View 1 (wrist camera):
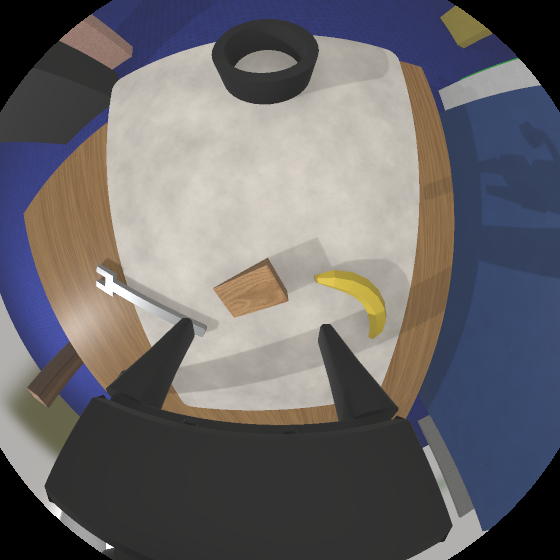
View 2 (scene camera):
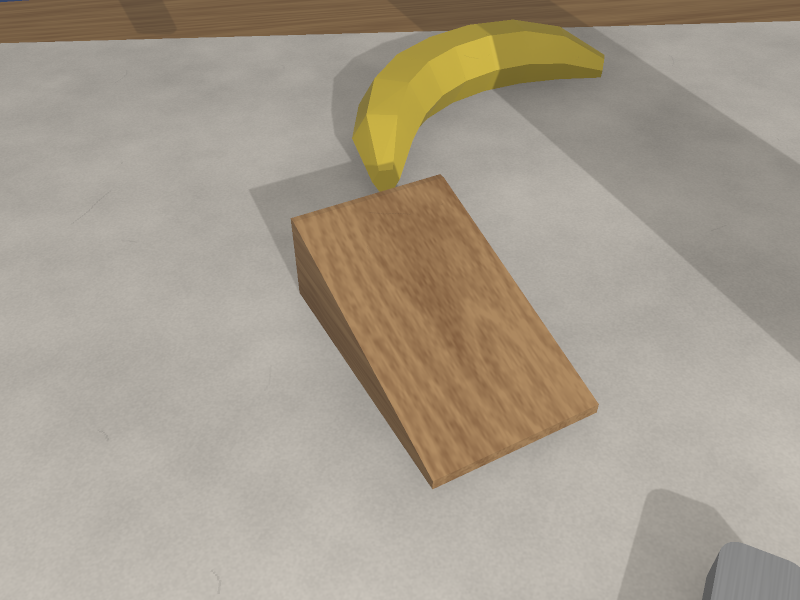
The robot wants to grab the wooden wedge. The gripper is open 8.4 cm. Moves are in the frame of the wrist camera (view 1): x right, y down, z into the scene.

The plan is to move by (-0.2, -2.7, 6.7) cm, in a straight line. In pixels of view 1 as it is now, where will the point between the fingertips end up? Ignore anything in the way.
(261, 286)

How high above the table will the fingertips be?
3.6 cm

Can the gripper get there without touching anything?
Yes.

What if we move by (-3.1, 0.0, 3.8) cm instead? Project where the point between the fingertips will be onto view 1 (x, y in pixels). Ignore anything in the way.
(223, 319)

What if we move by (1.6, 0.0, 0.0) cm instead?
(280, 332)

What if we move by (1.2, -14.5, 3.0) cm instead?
(275, 155)
